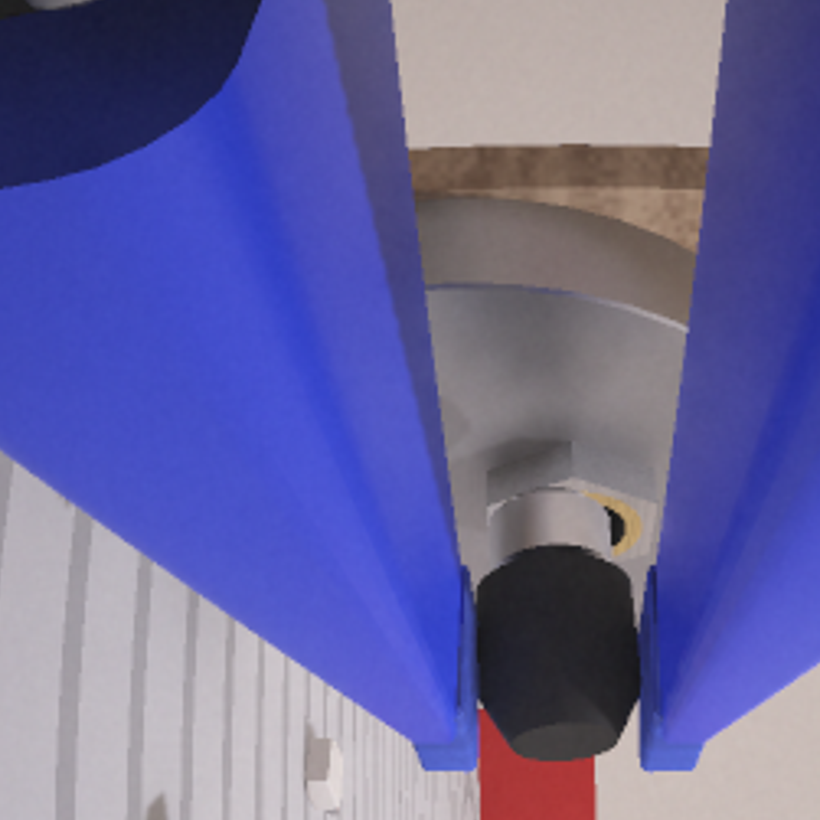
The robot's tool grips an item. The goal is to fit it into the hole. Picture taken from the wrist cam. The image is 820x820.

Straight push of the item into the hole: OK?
No. Swing the item's tail end 2° left, pivoting on its tip. Shift the item 3.6 mm right and 18.1 mm away from the camera. Then slide it straight in.
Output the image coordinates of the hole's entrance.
[570, 530]
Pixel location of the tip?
[547, 509]
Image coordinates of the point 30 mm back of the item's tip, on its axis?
[561, 697]
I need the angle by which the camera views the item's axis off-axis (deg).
57°
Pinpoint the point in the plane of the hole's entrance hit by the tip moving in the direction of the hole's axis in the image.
[546, 469]
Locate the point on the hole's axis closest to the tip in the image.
[572, 568]
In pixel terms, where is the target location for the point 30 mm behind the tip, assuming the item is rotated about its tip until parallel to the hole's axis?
[552, 699]
